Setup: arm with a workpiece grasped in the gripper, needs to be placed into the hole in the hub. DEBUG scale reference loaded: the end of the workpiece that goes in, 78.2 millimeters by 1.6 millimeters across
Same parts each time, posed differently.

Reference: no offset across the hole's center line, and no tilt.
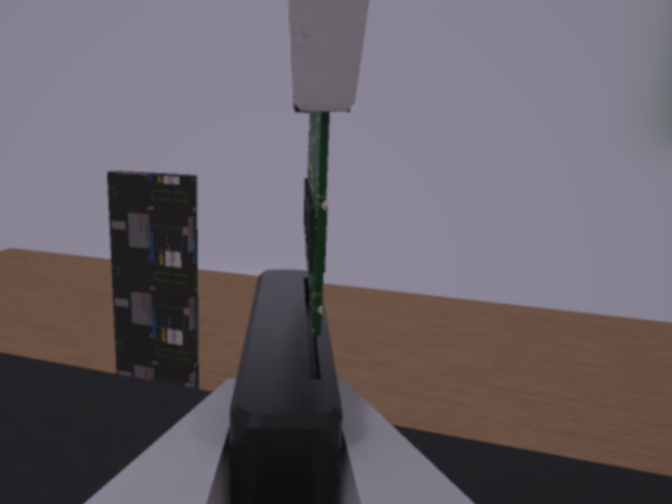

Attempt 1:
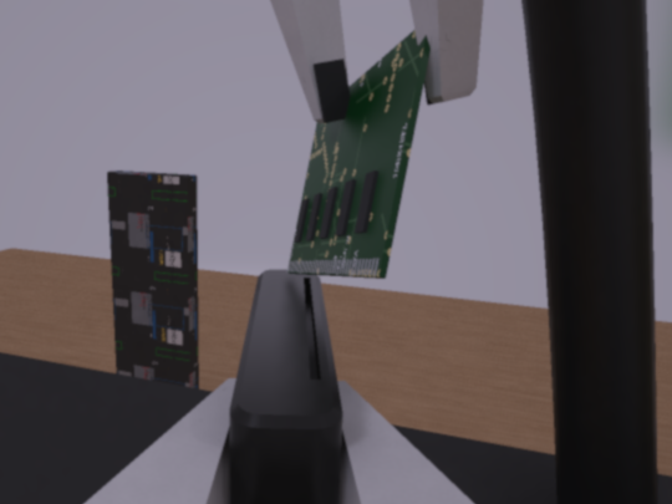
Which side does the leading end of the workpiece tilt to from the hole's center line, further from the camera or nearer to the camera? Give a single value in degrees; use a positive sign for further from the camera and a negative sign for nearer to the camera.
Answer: -18

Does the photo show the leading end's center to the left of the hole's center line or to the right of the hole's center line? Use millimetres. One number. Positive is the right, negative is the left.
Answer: 3

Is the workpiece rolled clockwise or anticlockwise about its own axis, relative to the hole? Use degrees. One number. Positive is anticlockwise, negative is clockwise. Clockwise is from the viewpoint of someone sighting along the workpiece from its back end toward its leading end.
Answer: 13

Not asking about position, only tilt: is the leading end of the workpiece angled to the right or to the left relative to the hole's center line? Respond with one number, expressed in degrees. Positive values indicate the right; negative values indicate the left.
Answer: -9

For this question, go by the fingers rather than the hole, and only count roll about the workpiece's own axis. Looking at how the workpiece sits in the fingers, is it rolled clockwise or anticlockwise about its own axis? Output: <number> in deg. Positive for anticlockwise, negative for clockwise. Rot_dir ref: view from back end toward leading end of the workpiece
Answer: -17
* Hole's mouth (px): (310, 316)

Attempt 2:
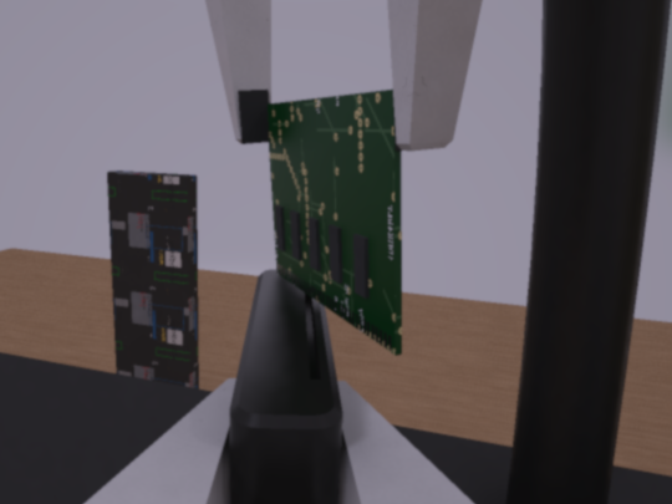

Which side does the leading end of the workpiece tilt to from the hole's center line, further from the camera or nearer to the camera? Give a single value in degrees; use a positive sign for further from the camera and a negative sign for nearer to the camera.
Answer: 0

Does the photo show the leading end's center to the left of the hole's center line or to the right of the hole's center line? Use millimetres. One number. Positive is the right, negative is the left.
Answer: 4

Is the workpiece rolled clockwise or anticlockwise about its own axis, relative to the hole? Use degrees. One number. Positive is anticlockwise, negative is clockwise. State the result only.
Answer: 20

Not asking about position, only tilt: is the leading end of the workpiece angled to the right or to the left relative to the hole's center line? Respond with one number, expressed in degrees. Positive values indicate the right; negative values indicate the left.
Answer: 4

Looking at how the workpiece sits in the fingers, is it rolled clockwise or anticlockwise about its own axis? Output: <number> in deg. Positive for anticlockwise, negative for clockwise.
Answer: -7
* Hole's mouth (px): (310, 316)

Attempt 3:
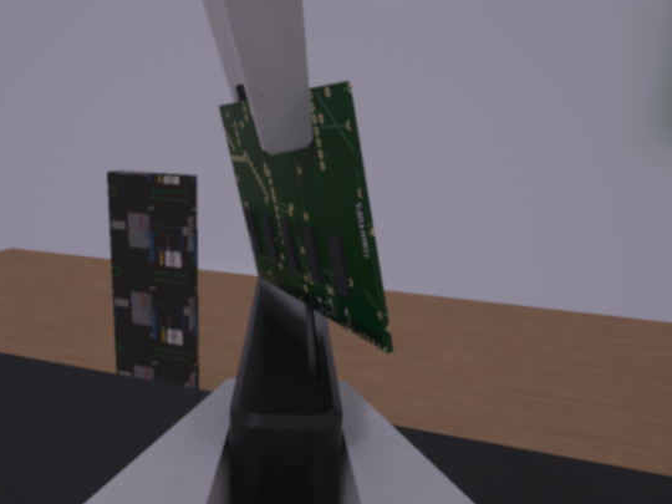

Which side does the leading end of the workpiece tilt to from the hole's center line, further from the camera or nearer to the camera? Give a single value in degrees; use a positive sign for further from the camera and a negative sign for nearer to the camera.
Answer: 3

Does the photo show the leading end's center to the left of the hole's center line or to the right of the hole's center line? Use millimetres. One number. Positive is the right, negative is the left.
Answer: 0

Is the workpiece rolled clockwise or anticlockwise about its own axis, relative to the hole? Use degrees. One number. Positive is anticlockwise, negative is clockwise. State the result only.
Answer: 23

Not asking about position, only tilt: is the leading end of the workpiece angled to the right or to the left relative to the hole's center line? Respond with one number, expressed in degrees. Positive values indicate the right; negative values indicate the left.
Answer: 13

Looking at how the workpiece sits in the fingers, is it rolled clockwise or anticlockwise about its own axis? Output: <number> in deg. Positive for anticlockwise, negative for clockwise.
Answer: 14
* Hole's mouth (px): (310, 316)

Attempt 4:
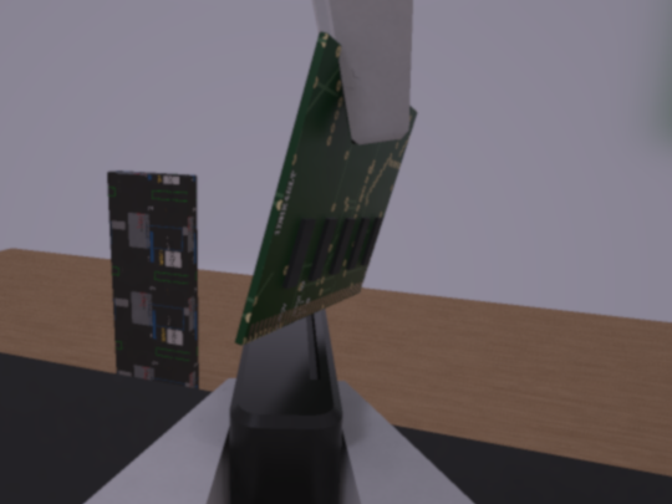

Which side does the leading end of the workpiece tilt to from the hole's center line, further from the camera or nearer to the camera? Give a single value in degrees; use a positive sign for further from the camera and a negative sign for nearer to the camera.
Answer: -3

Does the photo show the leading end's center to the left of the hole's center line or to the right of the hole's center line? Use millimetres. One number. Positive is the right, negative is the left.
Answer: 1

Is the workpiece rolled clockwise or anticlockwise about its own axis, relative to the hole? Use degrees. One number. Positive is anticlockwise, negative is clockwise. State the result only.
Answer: -23

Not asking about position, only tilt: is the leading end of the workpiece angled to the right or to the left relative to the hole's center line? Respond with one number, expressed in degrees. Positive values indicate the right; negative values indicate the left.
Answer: -14

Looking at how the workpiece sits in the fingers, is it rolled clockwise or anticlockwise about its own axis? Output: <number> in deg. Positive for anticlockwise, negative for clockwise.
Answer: -24
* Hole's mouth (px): (310, 316)

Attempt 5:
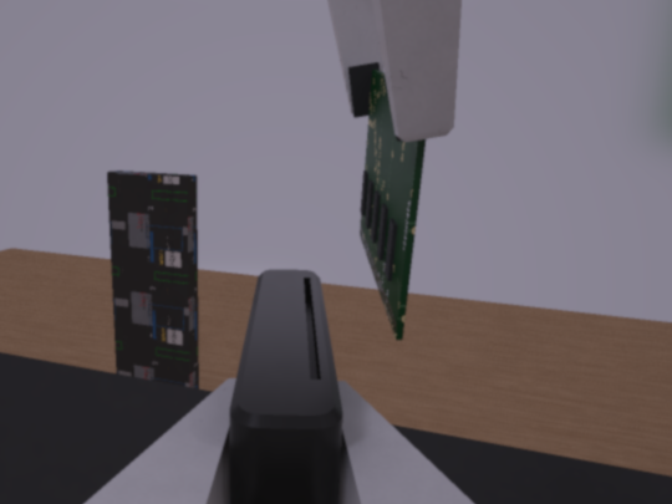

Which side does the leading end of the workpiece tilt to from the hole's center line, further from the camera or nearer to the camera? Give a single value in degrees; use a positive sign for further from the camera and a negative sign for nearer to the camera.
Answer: 6

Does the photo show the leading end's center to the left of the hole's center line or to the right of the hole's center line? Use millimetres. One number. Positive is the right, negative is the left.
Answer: 18

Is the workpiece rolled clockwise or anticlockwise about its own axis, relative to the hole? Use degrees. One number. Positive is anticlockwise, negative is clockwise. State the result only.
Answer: 0

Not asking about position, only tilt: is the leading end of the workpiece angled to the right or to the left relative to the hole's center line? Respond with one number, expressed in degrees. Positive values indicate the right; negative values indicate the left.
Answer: -1

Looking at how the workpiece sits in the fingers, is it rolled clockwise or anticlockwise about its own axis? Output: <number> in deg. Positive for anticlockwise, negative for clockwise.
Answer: 0
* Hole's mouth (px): (310, 316)

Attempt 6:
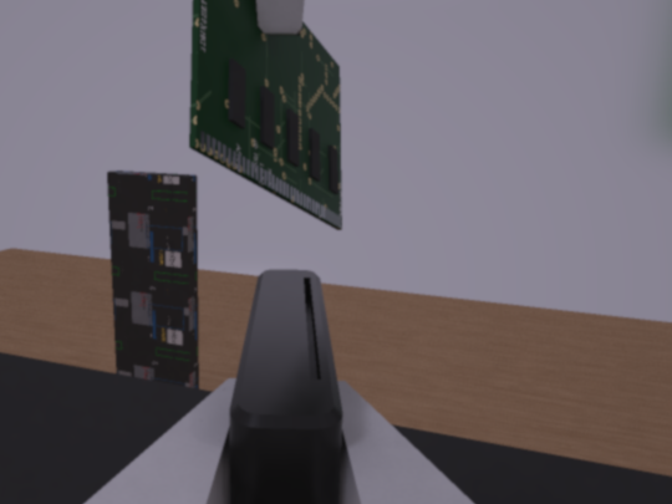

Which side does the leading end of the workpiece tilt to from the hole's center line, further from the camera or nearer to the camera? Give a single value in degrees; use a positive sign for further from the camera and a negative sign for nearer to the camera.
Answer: -24

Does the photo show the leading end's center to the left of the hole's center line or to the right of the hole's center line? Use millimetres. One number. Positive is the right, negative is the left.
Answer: -8

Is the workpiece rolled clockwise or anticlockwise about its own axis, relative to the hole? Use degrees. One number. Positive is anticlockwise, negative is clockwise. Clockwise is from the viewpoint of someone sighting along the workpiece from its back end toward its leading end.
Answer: -26

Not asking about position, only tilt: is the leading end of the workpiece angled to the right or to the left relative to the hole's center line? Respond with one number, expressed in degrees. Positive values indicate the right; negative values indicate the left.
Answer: 2

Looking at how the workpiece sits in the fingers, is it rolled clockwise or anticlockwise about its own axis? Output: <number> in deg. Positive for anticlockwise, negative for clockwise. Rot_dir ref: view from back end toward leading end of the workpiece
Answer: -26
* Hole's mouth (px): (310, 316)

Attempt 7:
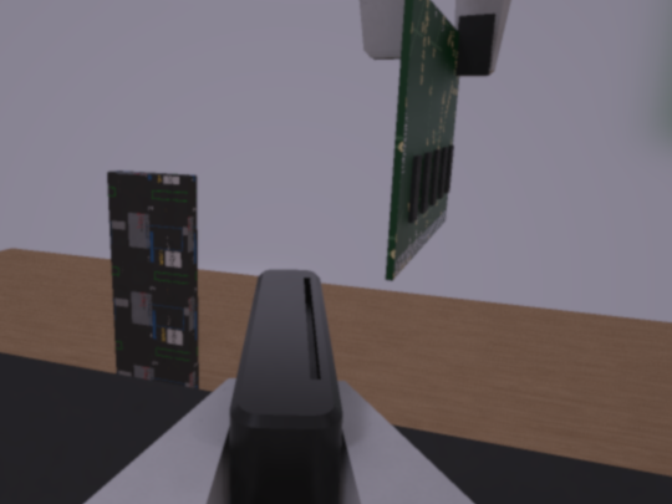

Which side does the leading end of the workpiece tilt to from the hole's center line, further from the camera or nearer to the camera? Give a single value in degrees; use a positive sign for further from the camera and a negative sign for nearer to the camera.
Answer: 0

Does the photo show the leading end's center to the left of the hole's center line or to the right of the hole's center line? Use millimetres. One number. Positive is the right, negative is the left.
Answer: 28

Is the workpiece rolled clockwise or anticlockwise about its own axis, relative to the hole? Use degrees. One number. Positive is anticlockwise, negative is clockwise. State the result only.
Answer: -21

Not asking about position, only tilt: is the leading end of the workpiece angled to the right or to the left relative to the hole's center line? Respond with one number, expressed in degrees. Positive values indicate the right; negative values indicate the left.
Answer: 0

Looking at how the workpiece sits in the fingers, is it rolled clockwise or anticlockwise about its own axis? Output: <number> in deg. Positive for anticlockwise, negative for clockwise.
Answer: 11
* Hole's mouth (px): (310, 316)
